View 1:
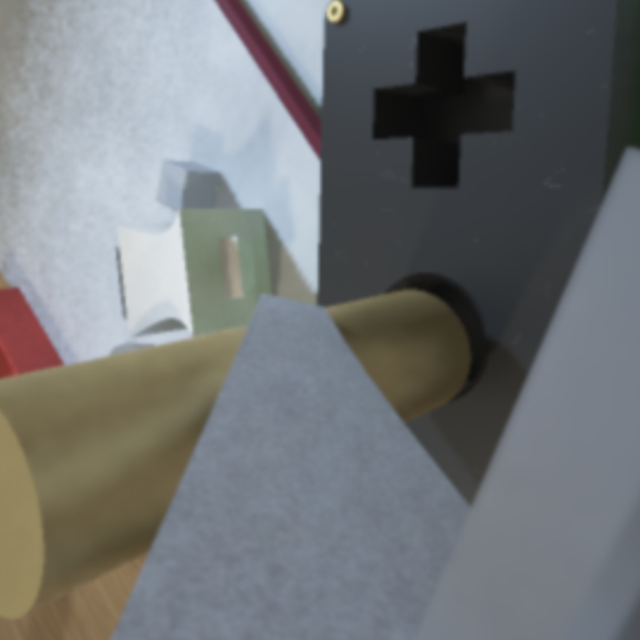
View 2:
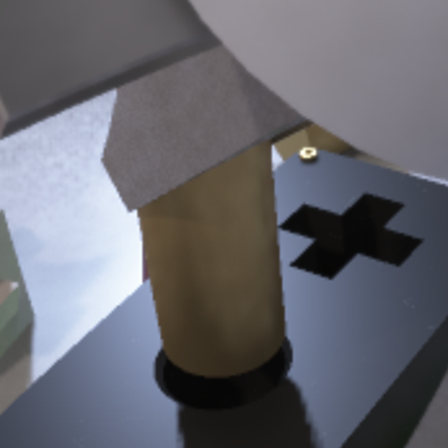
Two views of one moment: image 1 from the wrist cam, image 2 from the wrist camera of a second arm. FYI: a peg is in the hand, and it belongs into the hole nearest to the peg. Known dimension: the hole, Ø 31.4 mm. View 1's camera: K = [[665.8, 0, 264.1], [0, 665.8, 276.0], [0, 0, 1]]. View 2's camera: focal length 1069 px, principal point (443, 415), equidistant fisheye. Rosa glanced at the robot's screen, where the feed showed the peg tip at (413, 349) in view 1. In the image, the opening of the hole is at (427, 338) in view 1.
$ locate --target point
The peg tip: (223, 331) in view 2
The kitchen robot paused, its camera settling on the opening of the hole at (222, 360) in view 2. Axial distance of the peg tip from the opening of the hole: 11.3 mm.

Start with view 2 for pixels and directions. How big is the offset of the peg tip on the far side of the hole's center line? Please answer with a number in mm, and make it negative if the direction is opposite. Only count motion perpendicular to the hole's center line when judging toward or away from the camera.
-2.7
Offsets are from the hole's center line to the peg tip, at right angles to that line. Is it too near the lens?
Yes
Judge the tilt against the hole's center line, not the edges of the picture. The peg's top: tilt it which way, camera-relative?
Away from the camera.
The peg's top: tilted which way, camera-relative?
Toward the camera.
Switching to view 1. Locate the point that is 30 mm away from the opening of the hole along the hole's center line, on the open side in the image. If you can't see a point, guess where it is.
(360, 355)
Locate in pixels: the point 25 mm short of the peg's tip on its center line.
(358, 369)
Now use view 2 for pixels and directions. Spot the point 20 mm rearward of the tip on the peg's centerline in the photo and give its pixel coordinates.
(214, 268)
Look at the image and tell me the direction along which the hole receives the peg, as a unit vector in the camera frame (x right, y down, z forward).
[0.00, 0.70, 0.71]
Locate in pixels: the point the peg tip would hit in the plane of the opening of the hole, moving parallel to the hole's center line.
(229, 366)
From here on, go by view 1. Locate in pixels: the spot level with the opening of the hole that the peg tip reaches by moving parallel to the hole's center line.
(437, 343)
